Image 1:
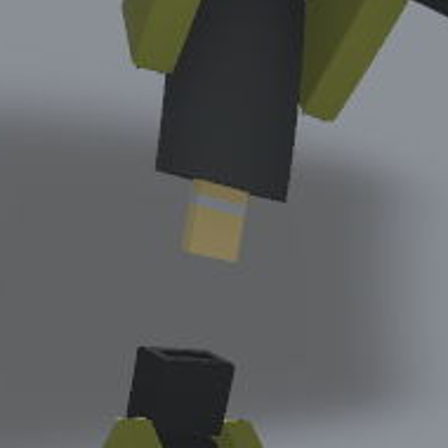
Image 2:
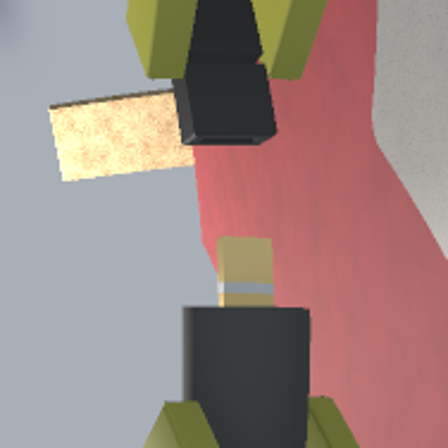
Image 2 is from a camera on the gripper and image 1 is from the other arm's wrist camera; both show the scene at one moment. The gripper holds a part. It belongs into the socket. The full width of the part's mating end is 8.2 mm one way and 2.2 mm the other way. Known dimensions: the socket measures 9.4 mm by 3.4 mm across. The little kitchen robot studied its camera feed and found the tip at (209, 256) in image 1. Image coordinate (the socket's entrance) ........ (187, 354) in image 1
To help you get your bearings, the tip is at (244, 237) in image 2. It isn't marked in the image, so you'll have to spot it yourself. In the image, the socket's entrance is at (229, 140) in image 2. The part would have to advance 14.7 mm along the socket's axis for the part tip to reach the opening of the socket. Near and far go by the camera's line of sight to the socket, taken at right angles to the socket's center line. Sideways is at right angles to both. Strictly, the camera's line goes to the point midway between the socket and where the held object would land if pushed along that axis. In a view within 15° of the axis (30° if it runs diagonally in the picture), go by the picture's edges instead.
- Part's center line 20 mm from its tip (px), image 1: (229, 115)
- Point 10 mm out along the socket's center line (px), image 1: (198, 286)
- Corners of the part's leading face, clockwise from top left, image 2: (217, 237), (223, 236), (270, 238), (264, 239)
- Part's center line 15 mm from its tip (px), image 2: (246, 341)
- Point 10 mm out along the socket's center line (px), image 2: (238, 207)
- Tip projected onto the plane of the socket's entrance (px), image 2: (232, 138)
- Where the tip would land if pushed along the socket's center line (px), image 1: (193, 357)
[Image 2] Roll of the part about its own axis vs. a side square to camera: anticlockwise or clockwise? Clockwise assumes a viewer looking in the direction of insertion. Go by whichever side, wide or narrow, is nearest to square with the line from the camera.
Clockwise
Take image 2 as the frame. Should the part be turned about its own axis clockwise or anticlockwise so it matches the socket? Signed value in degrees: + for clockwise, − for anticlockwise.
-4
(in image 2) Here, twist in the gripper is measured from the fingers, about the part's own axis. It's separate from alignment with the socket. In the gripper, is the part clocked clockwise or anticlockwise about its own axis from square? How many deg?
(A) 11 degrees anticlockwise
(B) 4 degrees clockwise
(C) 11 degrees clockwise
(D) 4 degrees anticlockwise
A
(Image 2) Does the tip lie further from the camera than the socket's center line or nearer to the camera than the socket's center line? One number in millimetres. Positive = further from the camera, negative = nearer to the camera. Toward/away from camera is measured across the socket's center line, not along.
-2
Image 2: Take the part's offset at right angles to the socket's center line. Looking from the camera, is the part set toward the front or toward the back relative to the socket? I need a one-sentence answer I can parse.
It is set toward the front.
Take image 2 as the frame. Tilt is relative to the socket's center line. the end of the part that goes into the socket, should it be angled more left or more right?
left
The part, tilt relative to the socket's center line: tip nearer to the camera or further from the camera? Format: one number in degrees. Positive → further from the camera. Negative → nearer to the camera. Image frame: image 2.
3
